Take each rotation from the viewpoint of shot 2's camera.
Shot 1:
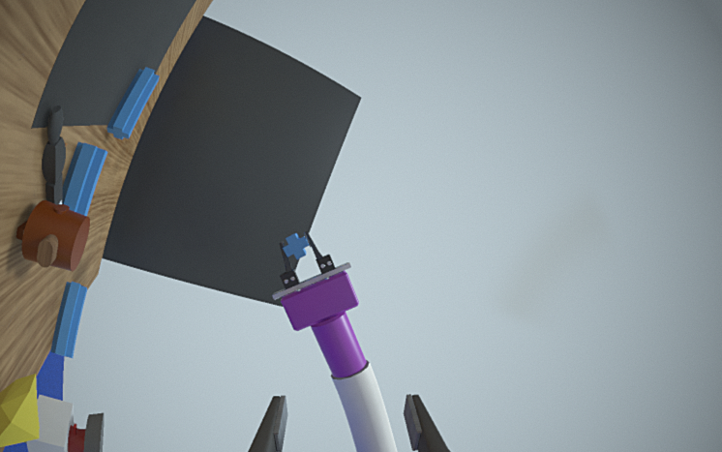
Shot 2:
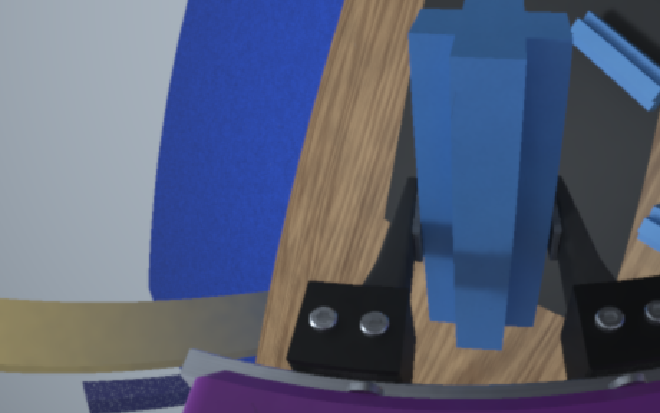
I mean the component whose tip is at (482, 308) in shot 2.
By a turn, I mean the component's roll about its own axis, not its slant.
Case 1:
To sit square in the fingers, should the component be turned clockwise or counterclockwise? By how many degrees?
Counterclockwise, 5°

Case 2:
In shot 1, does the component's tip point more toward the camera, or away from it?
Toward
